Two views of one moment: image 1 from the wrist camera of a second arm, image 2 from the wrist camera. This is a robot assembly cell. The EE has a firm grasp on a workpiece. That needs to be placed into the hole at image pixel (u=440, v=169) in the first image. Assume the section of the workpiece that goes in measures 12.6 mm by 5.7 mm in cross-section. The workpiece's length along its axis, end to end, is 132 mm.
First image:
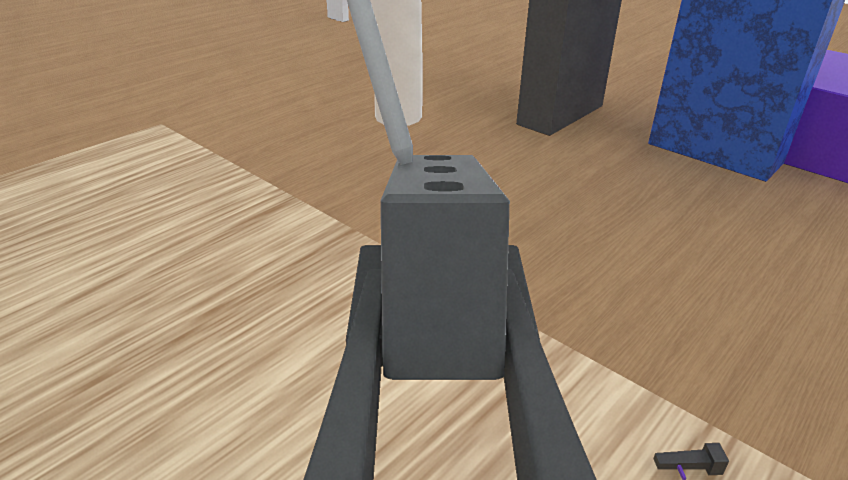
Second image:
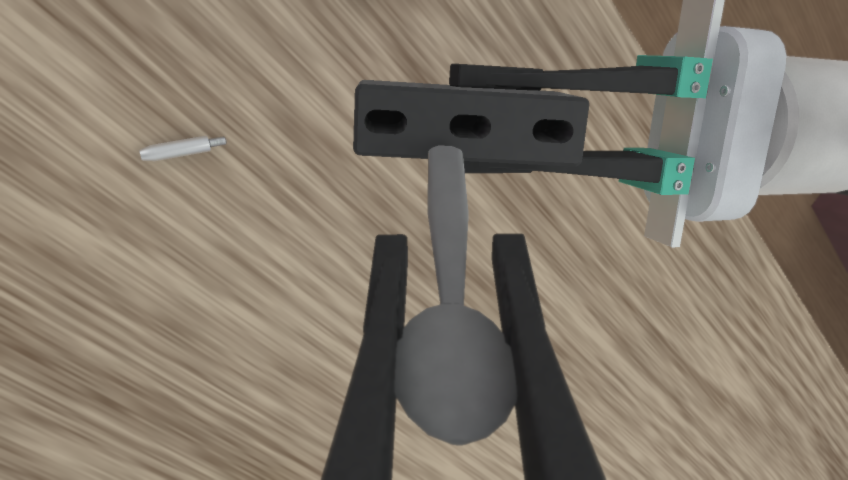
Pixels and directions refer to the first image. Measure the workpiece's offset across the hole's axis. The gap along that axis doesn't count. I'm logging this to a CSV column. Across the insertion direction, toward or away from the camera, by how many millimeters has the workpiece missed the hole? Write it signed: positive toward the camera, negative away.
-8.6

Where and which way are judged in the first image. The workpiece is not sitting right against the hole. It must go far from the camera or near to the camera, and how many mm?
Near to the camera, by 8.6 mm.

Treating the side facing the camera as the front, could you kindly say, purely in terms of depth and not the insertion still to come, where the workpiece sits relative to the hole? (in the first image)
Behind it

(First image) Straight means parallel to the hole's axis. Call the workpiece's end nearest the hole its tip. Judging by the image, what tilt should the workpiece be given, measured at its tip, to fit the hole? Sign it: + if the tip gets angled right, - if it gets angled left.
-16.4°

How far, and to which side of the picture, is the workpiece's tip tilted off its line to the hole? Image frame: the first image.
16.4° to the right

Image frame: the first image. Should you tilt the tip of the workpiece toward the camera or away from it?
away

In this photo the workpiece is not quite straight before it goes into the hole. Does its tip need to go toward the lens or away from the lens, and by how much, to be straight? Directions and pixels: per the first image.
Away from the lens, 3.4°

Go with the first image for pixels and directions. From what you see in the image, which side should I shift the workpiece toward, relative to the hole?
The right
